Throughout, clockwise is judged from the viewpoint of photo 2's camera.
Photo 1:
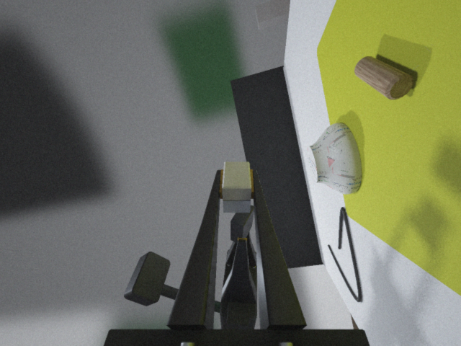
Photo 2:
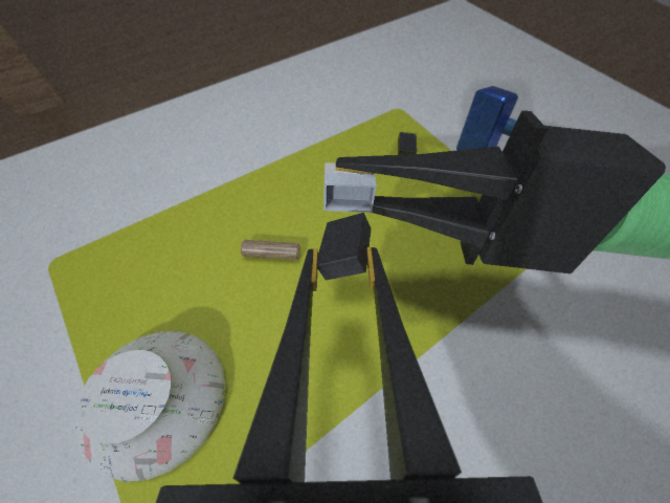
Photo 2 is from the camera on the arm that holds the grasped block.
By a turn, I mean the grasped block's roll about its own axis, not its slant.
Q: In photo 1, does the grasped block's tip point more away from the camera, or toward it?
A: toward
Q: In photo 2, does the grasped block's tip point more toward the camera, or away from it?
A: away
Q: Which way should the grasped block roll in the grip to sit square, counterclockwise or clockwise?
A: clockwise
